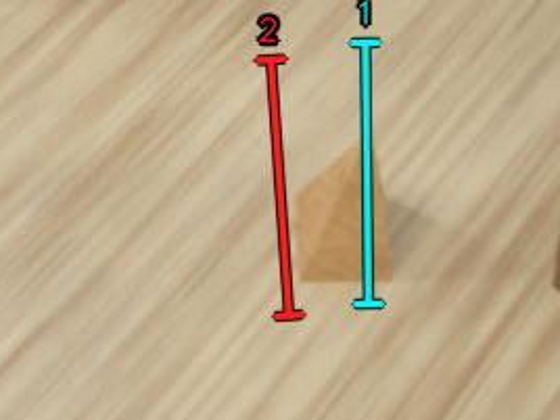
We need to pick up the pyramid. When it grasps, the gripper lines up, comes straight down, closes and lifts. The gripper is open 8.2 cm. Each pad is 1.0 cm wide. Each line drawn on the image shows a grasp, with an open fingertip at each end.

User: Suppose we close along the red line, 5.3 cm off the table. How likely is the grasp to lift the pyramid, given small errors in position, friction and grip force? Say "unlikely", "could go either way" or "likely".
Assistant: unlikely
